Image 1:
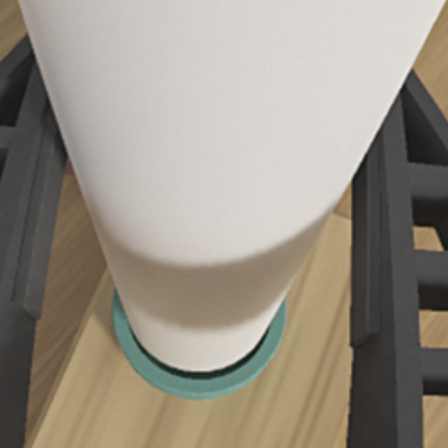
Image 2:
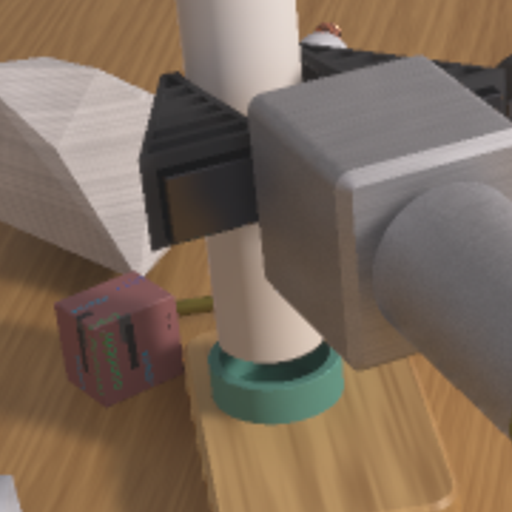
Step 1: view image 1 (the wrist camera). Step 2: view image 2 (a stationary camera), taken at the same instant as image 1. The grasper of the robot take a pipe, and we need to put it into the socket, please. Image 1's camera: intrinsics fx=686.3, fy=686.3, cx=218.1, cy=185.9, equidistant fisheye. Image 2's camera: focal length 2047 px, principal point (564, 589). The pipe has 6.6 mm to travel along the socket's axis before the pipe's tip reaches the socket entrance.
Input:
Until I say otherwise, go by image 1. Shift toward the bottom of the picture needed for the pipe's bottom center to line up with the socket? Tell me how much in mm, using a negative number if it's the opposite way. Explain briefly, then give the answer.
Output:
Bottom at (198, 299), socket at (199, 307)
Gap along the axis ≈ 6.6 mm
Pushed straight in, it lands at (198, 306)
Its miss has a component of 1.4 px toward the top of the picture
Scale that way ≈ 4.25 px/mm
Offset = 1.4 / 4.25 = 0.3 mm
=> 0.3
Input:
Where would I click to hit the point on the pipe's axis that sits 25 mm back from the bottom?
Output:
(201, 267)
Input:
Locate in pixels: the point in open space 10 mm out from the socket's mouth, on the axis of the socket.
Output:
(200, 297)
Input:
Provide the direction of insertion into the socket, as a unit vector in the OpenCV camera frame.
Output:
[-0.05, 0.39, 0.92]
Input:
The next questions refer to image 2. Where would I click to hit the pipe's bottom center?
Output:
(271, 334)
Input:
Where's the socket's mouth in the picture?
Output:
(274, 353)
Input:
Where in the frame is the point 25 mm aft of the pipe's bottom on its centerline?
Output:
(263, 261)
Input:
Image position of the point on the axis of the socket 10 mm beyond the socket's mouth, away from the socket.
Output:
(271, 324)
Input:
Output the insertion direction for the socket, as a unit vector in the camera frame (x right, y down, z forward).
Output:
[0.00, 0.79, 0.62]
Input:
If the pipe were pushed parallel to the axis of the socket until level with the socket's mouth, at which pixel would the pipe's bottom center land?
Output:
(273, 353)
